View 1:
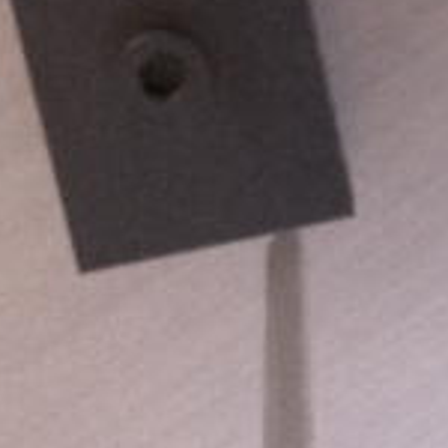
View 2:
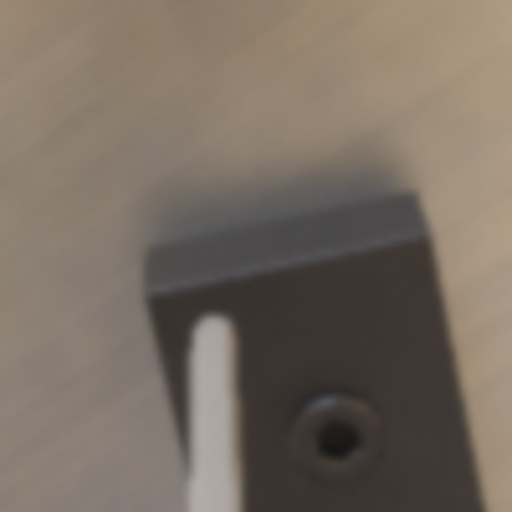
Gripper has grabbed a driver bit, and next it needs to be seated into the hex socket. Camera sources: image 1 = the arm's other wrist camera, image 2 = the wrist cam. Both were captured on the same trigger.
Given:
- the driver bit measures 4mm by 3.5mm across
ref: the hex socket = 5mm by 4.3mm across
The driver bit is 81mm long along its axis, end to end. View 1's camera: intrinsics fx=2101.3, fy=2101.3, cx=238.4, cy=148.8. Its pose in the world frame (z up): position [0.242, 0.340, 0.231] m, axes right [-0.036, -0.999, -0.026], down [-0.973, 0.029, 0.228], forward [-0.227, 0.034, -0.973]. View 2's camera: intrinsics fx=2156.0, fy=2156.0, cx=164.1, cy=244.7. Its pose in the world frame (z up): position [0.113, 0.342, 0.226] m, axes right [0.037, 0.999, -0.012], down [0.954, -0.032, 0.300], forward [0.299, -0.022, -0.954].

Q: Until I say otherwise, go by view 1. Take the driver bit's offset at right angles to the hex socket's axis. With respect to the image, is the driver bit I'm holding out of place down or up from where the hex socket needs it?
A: down
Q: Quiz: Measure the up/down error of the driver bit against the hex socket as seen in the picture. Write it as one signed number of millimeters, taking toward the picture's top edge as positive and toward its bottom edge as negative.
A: -15.4 mm
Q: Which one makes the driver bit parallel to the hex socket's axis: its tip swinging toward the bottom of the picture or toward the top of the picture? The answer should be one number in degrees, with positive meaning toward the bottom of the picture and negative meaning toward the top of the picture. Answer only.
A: +2
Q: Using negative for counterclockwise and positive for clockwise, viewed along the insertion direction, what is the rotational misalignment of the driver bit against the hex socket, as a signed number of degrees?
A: -9°
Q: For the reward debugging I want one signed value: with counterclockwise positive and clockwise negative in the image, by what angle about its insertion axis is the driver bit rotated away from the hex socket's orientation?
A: 9°
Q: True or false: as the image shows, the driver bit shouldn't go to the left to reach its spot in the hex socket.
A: False
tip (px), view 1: [286, 246]
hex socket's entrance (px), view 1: [161, 77]
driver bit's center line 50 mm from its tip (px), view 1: [288, 445]
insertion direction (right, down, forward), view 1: [0.03, -0.23, 0.97]
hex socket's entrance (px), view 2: [337, 443]
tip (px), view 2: [214, 334]
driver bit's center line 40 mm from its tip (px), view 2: [215, 486]
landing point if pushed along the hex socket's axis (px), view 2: [213, 303]
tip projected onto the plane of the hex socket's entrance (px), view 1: [287, 222]
